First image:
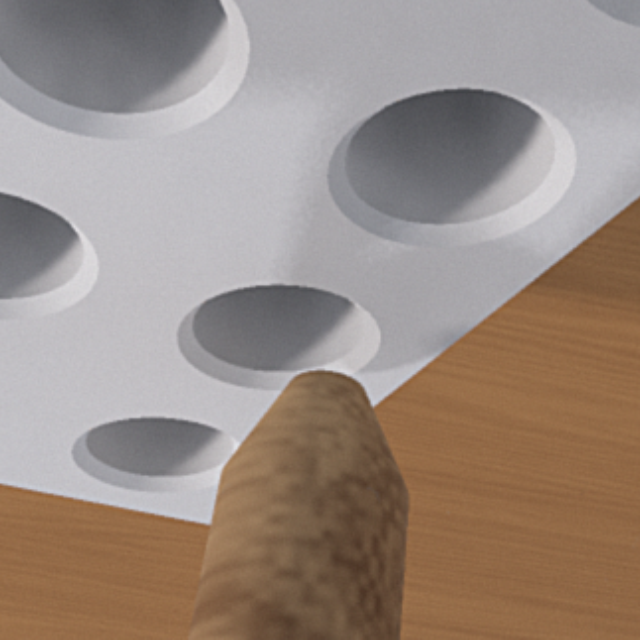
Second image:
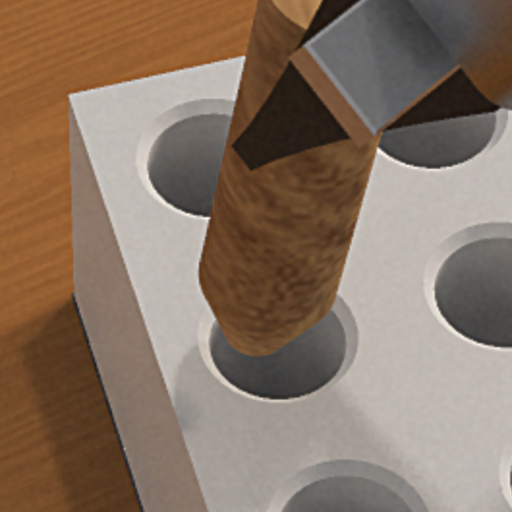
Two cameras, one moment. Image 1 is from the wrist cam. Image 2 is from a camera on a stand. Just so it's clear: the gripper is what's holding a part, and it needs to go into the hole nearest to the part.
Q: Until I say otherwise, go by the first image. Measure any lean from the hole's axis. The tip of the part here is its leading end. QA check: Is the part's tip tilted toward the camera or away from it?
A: The tip is tilted 2.8° away from the camera.
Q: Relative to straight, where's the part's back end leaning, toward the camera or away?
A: It's leaning toward the camera.
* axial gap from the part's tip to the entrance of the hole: 8.0 mm
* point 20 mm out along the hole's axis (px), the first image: (277, 478)
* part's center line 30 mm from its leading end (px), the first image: (297, 617)
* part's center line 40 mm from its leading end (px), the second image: (293, 179)
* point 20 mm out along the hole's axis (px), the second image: (282, 268)
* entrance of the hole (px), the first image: (279, 341)
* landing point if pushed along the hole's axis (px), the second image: (253, 359)
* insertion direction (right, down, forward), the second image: [0.07, 0.55, 0.84]
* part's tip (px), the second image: (254, 332)
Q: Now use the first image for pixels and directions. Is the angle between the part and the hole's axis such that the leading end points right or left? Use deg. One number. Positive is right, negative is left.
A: 7.6
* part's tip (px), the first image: (327, 391)
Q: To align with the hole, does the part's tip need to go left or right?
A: left
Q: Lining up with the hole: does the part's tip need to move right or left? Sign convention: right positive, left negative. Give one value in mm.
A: -6.6
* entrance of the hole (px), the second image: (278, 336)
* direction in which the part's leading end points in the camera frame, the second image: [-0.07, 0.59, 0.81]
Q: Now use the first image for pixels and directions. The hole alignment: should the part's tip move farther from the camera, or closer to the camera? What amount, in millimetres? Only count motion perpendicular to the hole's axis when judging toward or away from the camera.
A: farther, 0.3 mm
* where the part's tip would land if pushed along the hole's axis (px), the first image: (326, 339)
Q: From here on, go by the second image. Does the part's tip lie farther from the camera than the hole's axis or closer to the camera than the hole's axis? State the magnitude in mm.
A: closer, 5.1 mm
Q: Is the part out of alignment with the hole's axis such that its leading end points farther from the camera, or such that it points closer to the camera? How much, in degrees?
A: closer, 3.8°
